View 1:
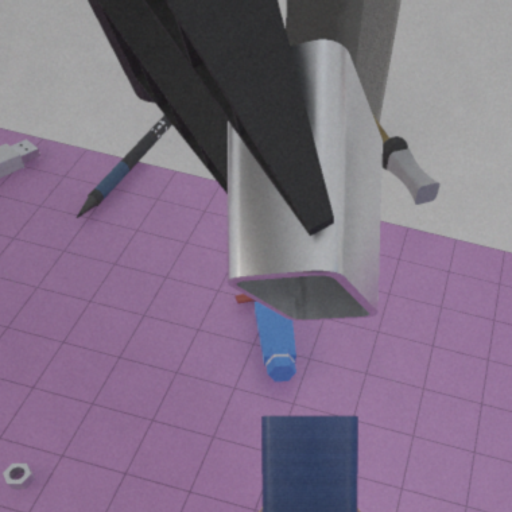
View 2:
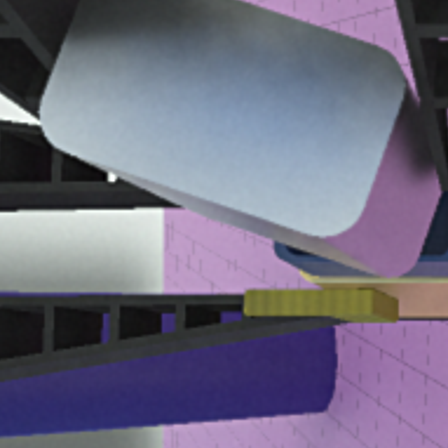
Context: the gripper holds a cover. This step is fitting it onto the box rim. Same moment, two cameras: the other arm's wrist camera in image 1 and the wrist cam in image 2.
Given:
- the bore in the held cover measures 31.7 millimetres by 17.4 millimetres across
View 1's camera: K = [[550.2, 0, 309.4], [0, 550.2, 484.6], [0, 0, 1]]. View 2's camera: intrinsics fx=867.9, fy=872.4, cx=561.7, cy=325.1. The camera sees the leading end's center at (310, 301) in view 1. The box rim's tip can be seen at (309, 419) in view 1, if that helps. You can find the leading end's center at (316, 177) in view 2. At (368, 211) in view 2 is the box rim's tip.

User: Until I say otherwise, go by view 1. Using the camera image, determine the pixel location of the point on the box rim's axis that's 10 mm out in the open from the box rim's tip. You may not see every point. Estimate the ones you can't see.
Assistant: (309, 368)
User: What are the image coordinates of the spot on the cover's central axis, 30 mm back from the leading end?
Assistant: (312, 134)
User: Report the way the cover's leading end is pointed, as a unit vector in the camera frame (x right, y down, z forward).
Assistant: [-0.02, 1.00, 0.09]
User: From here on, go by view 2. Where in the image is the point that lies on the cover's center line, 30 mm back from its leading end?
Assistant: (237, 111)
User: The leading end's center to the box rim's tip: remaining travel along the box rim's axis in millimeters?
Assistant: 22.3 mm
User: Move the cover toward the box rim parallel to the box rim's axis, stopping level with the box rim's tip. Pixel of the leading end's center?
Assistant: (352, 211)
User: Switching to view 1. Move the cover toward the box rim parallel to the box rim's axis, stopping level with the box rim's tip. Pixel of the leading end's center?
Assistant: (310, 418)
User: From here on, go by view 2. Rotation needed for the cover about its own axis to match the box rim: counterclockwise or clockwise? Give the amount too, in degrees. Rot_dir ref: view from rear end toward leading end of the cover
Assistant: Counterclockwise, 18.7 deg
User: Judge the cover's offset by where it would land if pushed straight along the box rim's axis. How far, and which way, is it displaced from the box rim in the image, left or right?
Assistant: 2.6 mm left
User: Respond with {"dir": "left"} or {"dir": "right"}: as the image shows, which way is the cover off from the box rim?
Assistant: {"dir": "left"}
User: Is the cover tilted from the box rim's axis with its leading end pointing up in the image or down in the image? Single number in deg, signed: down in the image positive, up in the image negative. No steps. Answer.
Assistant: -1.0
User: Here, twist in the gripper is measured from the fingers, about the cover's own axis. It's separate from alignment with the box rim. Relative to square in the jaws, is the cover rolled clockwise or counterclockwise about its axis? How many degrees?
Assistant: Clockwise, 18.7 deg
